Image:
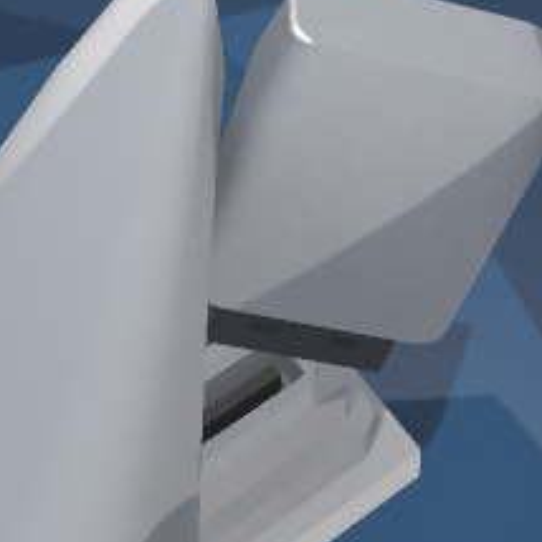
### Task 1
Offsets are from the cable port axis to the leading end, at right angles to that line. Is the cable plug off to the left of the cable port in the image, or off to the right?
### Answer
It's off to the right.
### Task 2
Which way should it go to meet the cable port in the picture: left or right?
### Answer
Left
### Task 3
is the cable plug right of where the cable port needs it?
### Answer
yes
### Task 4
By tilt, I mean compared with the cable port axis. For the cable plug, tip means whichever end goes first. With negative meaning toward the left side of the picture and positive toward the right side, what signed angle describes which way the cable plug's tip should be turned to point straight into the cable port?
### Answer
+21°
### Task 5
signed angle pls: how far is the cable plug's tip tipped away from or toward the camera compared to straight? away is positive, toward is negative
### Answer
-8°
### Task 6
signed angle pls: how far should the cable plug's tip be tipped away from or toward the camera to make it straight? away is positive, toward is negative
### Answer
+8°
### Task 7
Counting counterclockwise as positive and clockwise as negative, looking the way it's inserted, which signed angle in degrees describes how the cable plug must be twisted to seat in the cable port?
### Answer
37°
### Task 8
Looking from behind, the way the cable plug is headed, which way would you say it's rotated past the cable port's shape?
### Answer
Clockwise.
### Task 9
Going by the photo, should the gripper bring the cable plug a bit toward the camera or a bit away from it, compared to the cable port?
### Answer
A bit away from the camera, 2.6 mm.
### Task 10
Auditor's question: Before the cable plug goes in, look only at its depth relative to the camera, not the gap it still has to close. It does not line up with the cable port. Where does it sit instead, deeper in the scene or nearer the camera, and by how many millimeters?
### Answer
Nearer the camera, 2.6 mm
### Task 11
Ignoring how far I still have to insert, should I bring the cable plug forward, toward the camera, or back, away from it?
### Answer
I should bring it back.
